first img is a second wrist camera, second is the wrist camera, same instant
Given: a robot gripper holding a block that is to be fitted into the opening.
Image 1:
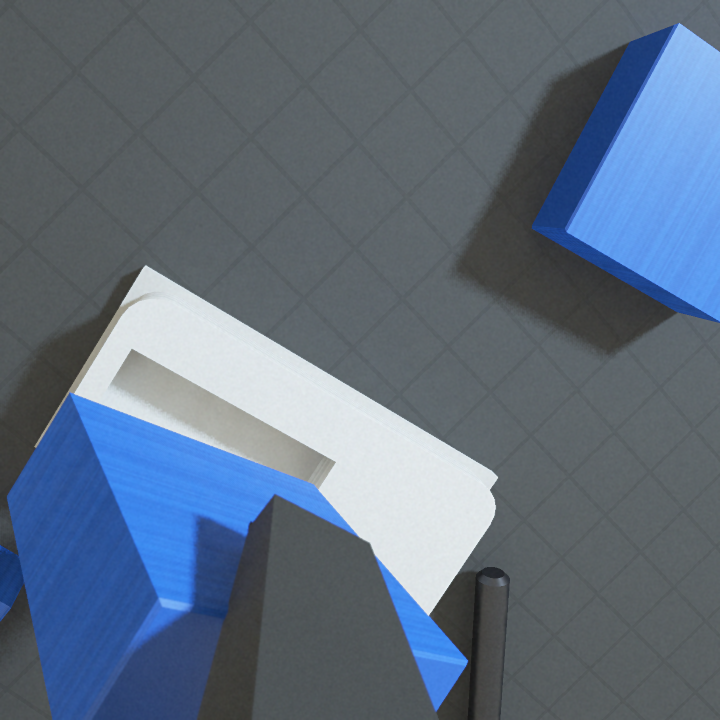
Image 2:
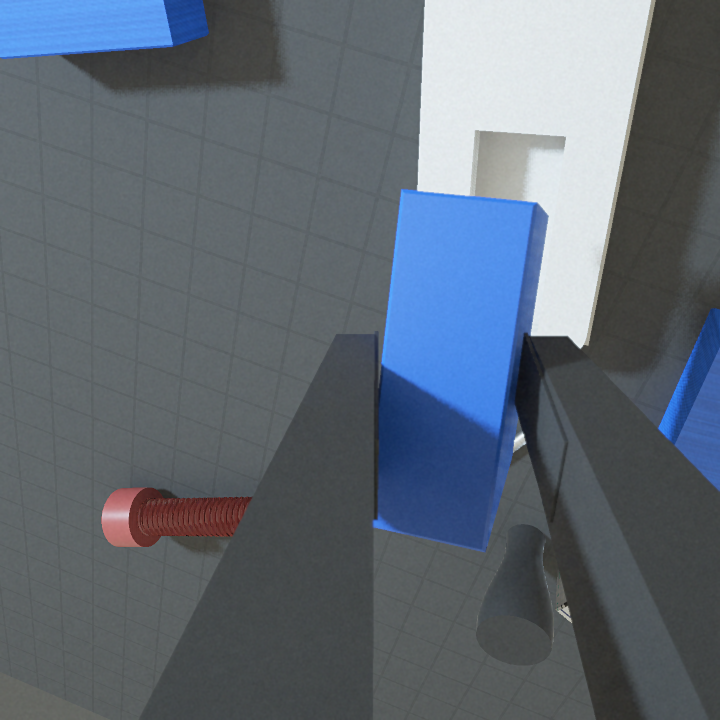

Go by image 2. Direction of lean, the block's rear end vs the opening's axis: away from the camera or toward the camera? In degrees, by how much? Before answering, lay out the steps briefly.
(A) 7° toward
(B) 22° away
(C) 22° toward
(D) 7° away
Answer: Leading end at [484, 333]
50 mm back along its center line: [448, 370]
If it were straight, that would be at [445, 476]
The difference has a component of 88.0 px toward the camera
At about 4.71 px/mm, that's 88.0 / 4.71 = 18.7 mm
Its rear end leans asin(18.7 / 50) = 22° that way, so its leading end points away from the camera
Answer: C
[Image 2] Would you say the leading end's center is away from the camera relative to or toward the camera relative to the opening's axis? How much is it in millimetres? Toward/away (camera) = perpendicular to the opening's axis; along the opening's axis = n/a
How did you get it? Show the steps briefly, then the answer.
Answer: Image 2: leading end at [484, 333], opening at [507, 241]
Image 1: leading end at [178, 488], opening at [214, 445]
Let g be the gap along the axis, d the offset away from image 2's camera, and s the offset to the right in image 2
s ≈ 0.6 mm
In image 2 it looks 21.3 mm out along the axis: 0.39 g + 0.92 d = 21.3
In image 1 it looks 8.1 mm out along the axis: 0.33 g - 0.57 d + 0.75 s = 8.1
Solving: g = 36.5 mm, d = 7.7 mm
Answer: away, 7.7 mm
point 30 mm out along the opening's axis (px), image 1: [213, 495]
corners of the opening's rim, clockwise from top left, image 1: [131, 348], [336, 462], [289, 533], [83, 427]
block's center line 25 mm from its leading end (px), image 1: [223, 567]
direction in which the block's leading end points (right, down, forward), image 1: [-0.50, -0.36, 0.78]
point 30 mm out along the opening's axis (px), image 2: [493, 291]
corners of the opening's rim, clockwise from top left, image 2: [474, 129], [566, 136], [536, 339], [458, 328]
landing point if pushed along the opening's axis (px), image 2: [502, 268]
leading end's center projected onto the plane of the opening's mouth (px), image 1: [187, 428]
